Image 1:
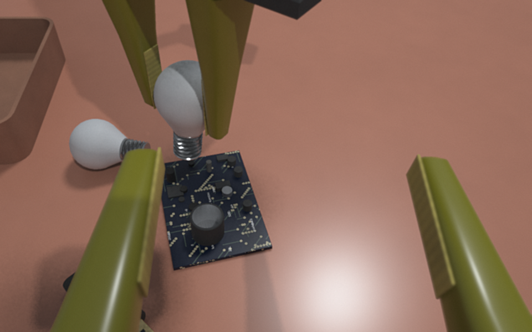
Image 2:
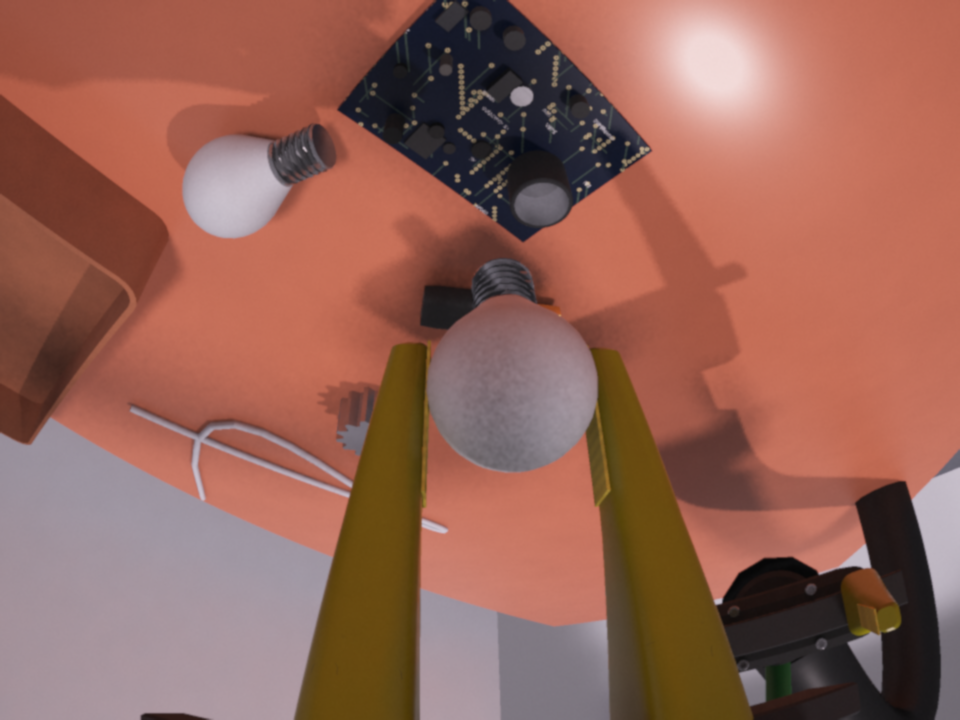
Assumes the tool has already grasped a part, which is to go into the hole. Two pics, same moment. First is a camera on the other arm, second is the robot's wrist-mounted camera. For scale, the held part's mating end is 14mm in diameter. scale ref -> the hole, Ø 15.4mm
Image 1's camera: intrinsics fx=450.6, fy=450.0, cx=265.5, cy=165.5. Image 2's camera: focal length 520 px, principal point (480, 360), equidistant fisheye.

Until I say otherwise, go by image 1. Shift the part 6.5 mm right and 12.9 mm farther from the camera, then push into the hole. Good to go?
Not yet. That move goes the wrong way. Tilt the part's back end 6 degrees left and 8 degrees closer to the camera, pivoting on its leading end. Move the part 6.5 mm right and 12.9 mm closer to the camera. Then push it straight in.
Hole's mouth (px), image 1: (206, 215)
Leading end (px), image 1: (187, 152)
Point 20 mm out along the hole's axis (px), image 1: (204, 192)
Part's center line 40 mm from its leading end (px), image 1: (189, 79)
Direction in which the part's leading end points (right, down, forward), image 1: [-0.13, 0.77, 0.62]
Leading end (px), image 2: (502, 282)
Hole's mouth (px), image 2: (541, 204)
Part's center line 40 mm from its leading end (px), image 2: (515, 422)
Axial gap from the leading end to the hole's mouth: 36.1 mm
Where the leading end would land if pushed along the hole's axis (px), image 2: (495, 188)
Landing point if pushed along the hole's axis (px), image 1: (192, 198)

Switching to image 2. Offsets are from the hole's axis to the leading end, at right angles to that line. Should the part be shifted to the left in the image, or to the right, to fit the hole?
It should be shifted to the right.

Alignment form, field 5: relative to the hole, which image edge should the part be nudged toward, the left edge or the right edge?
Right edge
